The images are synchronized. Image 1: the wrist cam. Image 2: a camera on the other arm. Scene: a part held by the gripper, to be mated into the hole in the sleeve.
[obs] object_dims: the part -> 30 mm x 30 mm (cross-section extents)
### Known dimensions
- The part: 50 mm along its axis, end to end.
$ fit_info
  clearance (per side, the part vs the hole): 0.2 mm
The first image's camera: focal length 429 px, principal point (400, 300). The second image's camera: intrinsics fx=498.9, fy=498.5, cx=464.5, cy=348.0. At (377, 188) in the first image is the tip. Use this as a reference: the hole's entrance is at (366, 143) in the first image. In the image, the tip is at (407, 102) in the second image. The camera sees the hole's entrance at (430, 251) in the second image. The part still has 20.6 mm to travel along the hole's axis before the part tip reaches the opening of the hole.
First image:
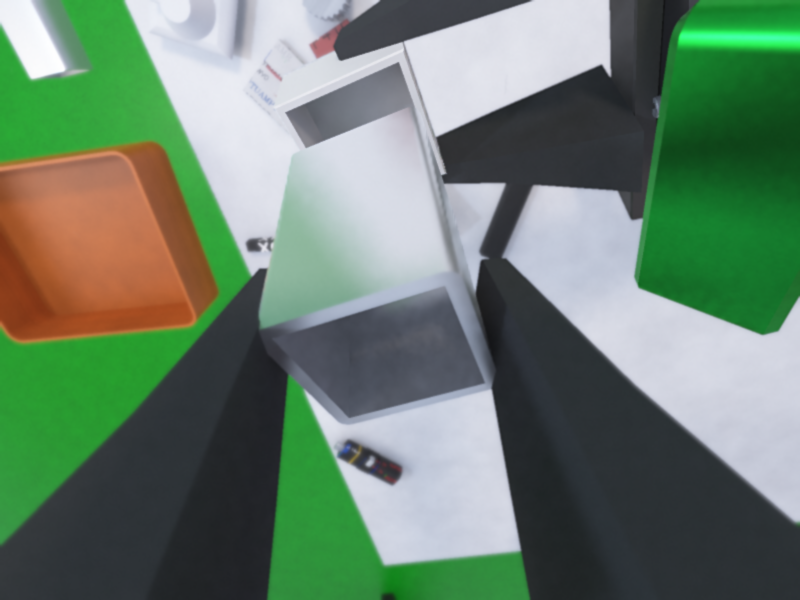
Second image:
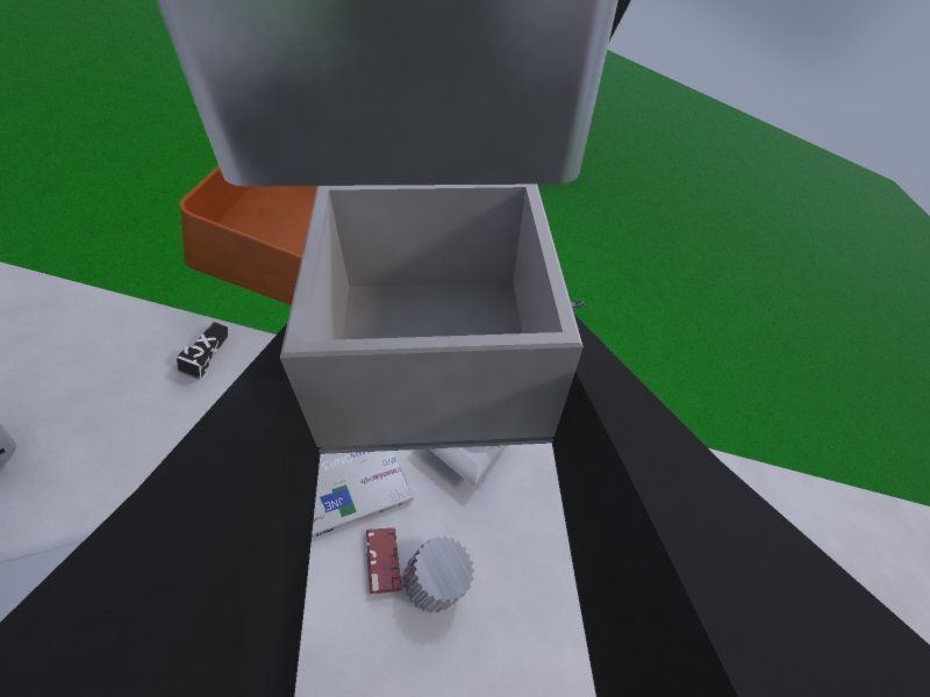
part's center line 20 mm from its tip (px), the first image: (380, 242)
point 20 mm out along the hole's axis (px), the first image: (367, 183)
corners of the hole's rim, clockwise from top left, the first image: (284, 112), (398, 61), (437, 170), (340, 207)
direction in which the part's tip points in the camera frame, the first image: [-0.07, -0.72, 0.69]
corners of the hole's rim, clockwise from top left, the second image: (329, 190), (525, 187), (563, 332), (300, 341)
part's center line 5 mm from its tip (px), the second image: (404, 47)
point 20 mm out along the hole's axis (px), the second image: (425, 100)
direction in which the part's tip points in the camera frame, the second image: [-0.03, 0.64, 0.77]
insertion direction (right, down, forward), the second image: [-0.03, 0.64, 0.77]
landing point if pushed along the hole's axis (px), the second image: (417, 259)
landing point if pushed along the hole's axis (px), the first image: (374, 147)

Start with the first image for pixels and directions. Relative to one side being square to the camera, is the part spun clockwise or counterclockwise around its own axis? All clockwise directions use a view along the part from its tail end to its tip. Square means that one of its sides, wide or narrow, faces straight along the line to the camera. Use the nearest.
counterclockwise

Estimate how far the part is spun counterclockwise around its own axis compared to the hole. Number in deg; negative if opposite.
-0.8

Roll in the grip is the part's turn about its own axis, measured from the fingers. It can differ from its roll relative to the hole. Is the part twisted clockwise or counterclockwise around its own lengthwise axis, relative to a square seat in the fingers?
counterclockwise

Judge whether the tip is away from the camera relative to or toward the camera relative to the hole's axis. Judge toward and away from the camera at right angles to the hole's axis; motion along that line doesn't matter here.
away

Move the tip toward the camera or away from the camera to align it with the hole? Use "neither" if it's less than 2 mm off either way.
neither

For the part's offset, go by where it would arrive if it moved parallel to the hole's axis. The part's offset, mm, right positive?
2.1 mm

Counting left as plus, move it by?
2.1 mm
